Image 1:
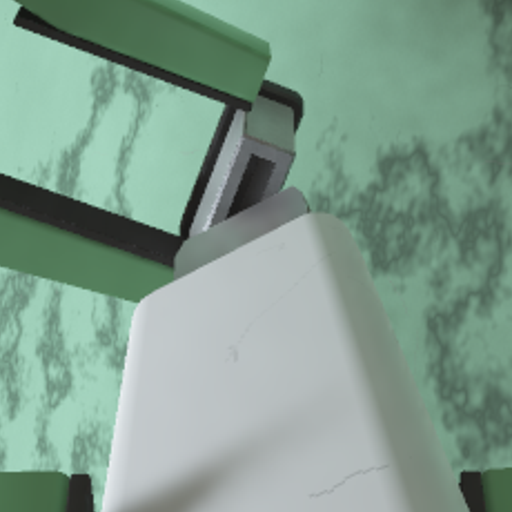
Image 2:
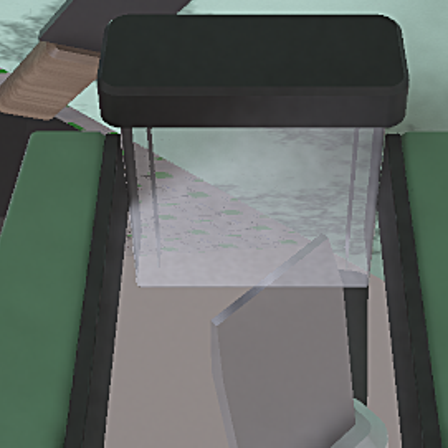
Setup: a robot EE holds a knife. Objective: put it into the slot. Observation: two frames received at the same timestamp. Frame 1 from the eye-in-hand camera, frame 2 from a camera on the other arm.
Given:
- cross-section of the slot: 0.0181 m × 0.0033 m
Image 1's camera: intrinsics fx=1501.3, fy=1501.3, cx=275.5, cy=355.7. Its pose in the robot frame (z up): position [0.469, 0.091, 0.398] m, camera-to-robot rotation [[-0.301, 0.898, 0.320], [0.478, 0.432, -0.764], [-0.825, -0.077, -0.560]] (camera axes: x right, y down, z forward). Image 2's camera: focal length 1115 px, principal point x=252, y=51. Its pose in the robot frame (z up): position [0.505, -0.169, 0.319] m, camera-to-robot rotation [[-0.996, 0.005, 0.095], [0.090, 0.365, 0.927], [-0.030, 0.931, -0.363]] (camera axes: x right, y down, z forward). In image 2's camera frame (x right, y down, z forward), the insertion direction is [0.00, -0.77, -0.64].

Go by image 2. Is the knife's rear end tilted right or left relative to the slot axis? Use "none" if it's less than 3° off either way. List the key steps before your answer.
Tip at x=271, y=277
20 mm back along its center line: x=289, y=392
If it were straight, that would be at x=269, y=393
The difference has a component of 19.8 px right
At about 9.09 px/mm, that's 19.8 / 9.09 = 2.2 mm
Its rear end leans asin(2.2 / 20) = 6° that way, so its tip points left
=> right
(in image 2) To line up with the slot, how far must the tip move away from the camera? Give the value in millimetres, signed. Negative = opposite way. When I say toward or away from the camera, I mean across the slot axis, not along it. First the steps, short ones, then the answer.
Image 2: tip at x=271, y=277, slot at x=252, y=259
Image 1: tip at x=240, y=216, slot at x=237, y=224
Let g be the gap along the axis, d the offset away from image 2's camera, and s the offset to the right in image 2
s ≈ 1.8 mm
In image 2 it looks 1.8 mm out along the axis: 0.63 g - 0.77 d + 0.01 s = 1.8
In image 1 it looks 0.3 mm across the axis (right is positive): 0.96 d + 0.29 s = 0.3
Solving: g = 2.5 mm, d = -0.2 mm
=> 0.2
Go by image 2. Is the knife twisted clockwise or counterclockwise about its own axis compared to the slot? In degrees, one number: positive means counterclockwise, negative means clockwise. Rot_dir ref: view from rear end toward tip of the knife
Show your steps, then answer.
Across its tip, its midline runs from x=213, y=323 to x=325, y=235
Matched to the slot, that would run from x=196, y=283 to x=346, y=272
So it's rolled about 41° clockwise
=> -41
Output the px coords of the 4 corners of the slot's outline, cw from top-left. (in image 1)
x=251, y=153, x=276, y=163, x=223, y=291, x=199, y=282
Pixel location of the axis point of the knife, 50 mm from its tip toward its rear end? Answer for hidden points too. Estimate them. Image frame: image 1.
x=253, y=335
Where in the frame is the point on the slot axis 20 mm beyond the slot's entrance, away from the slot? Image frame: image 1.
x=233, y=280
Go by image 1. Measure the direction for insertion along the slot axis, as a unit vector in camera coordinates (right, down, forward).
[0.00, -0.40, 0.92]
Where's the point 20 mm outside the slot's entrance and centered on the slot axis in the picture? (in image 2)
x=252, y=378
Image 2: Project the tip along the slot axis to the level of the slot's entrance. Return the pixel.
x=271, y=261
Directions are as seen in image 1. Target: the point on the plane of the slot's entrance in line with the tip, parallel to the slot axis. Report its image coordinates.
x=240, y=210
